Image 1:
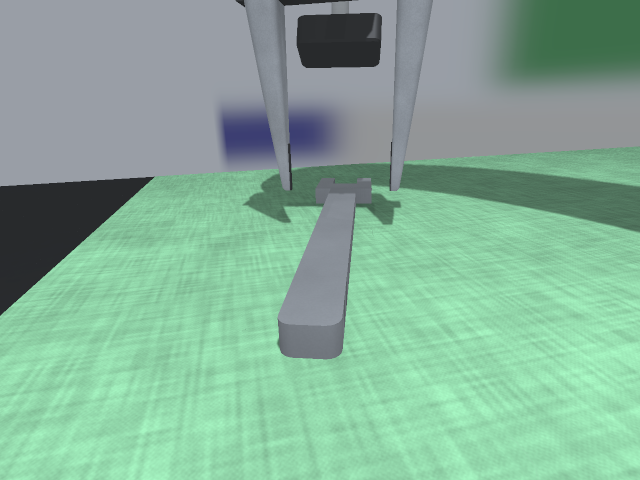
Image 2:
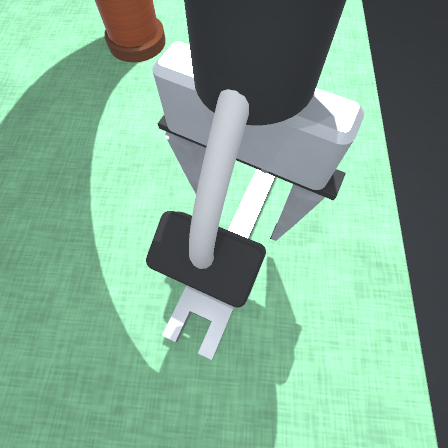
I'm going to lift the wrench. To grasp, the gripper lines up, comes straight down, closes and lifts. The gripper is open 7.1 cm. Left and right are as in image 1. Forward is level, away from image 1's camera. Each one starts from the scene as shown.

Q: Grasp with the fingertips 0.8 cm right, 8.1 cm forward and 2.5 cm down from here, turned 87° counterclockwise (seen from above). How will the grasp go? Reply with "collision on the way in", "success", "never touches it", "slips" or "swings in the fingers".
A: collision on the way in

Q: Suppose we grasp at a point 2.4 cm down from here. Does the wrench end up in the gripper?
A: Yes

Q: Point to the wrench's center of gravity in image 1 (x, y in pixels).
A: (337, 218)

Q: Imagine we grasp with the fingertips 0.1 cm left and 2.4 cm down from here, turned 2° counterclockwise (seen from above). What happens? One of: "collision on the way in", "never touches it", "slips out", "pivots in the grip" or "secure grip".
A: secure grip

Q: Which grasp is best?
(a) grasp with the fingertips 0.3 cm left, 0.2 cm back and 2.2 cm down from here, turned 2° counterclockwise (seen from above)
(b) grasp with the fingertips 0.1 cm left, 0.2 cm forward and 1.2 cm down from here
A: (a)

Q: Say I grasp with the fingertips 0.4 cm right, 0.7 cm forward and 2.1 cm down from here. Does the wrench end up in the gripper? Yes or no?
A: Yes

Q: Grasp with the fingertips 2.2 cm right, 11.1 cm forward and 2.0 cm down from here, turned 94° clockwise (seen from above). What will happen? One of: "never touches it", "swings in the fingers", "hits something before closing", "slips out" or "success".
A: hits something before closing

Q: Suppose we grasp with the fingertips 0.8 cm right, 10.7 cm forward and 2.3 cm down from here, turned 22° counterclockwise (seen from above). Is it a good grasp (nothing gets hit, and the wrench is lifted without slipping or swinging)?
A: No.
